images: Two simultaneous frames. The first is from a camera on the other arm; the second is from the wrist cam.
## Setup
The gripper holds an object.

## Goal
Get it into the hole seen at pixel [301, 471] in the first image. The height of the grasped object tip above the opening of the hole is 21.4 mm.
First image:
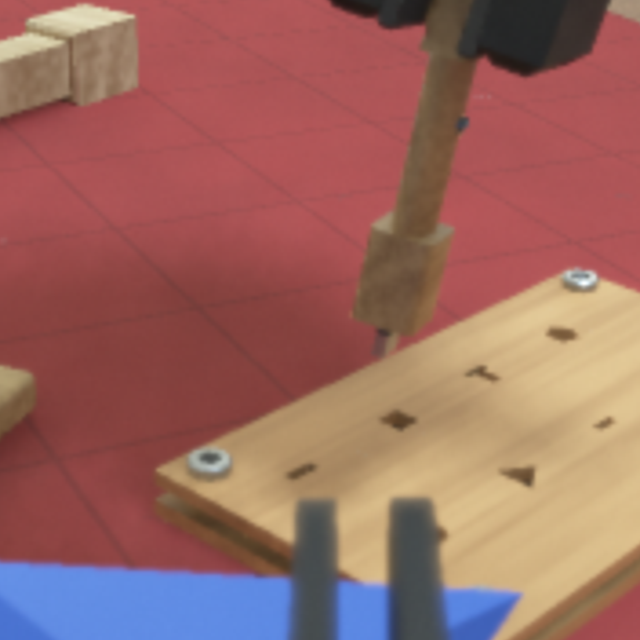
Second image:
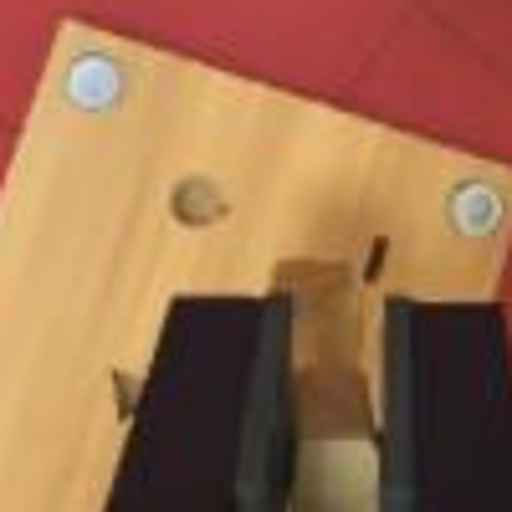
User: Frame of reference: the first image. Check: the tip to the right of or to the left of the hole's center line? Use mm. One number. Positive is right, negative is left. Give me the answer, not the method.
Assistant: 10
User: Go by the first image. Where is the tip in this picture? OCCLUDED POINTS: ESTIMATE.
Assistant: (383, 351)
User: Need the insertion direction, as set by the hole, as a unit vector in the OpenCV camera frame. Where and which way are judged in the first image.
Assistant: [-0.02, 0.84, 0.55]
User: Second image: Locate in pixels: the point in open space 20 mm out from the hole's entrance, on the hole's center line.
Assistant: (412, 294)
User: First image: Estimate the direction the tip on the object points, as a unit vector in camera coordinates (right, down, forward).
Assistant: [-0.16, 0.84, 0.52]
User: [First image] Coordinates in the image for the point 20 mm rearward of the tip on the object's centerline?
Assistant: (419, 203)
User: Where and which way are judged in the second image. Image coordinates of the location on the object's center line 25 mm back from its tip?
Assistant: (321, 373)
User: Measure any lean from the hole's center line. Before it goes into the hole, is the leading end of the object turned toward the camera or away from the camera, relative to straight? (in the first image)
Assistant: toward
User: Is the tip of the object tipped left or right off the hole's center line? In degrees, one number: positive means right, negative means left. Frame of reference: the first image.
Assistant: -8
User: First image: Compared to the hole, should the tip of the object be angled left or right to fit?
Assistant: Right.
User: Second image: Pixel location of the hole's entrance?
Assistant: (376, 260)
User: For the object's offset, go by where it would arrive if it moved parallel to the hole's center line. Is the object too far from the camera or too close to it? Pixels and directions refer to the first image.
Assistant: Too close to the camera, by 5 mm.
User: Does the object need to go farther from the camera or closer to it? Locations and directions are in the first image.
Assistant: Farther from the camera, by 5 mm.
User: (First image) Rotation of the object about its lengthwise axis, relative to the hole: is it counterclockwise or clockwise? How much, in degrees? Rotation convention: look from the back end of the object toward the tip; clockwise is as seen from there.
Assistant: Can't tell exactly from this view: probably between 7° counterclockwise and 34° counterclockwise. I'd look again from closer, or from another side.
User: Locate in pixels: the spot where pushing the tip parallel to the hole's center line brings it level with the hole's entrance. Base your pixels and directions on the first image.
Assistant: (372, 493)
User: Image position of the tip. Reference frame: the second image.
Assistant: (311, 292)
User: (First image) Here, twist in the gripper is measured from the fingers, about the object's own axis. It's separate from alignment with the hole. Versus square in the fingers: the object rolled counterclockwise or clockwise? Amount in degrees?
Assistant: Hard to tell from this view: somewhere between 18° clockwise and 10° counterclockwise. I'd look again from closer, or from another side.
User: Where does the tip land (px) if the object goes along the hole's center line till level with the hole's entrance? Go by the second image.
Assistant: (282, 255)
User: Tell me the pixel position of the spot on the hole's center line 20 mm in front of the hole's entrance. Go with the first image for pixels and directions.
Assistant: (307, 341)
